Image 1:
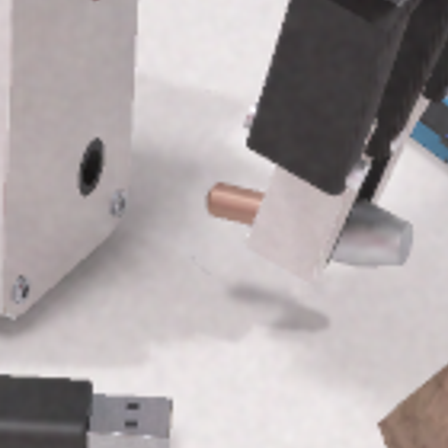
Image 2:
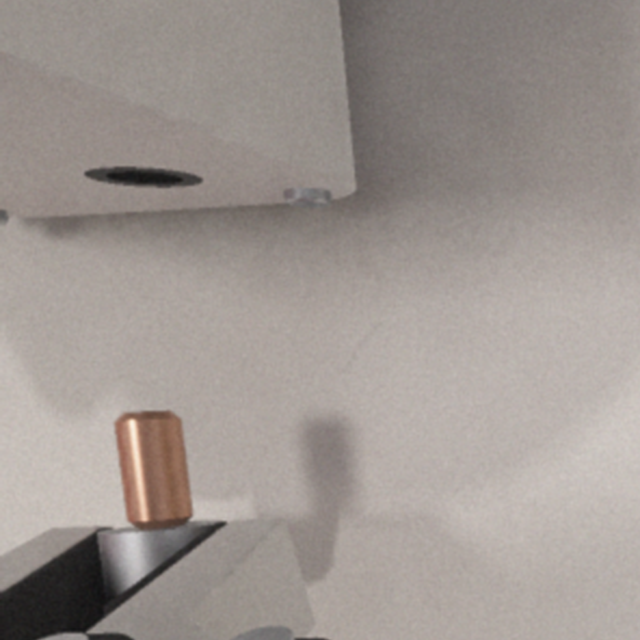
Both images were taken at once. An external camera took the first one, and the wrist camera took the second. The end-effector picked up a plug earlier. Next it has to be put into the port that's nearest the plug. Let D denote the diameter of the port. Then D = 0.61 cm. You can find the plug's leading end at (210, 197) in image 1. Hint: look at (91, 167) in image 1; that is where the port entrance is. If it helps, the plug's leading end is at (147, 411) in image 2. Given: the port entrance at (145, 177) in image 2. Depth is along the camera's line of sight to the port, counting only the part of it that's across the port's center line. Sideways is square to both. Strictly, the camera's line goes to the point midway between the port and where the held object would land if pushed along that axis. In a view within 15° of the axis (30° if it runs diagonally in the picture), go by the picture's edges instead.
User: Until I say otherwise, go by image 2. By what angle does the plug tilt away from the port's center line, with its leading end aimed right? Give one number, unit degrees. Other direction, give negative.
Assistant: -1
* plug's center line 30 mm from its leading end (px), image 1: (389, 240)
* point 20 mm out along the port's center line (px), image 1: (206, 194)
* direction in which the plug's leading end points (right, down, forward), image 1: [-0.93, -0.19, 0.31]
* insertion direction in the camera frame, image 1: [-0.93, -0.19, 0.32]
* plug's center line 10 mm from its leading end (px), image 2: (160, 516)
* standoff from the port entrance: 21.6 mm
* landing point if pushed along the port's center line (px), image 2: (119, 177)
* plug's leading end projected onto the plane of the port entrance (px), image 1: (86, 168)

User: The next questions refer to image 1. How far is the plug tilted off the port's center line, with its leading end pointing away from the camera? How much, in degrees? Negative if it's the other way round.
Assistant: -1
